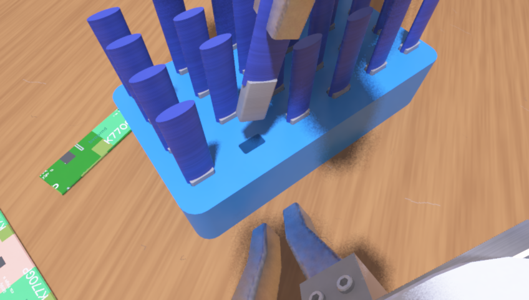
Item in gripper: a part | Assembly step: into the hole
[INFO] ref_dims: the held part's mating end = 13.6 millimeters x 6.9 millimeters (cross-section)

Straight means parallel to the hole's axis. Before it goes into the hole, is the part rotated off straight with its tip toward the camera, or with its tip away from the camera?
It's rotated with its tip toward the camera.
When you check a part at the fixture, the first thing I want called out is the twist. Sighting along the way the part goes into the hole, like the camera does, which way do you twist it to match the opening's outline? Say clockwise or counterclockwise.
counterclockwise
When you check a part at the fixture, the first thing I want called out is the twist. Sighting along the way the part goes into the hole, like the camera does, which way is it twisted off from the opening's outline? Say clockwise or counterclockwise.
clockwise
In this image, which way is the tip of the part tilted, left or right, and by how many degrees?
Left, 14 degrees
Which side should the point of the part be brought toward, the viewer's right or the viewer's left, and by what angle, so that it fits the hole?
The viewer's right, 14°
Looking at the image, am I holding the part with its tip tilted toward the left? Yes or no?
Yes
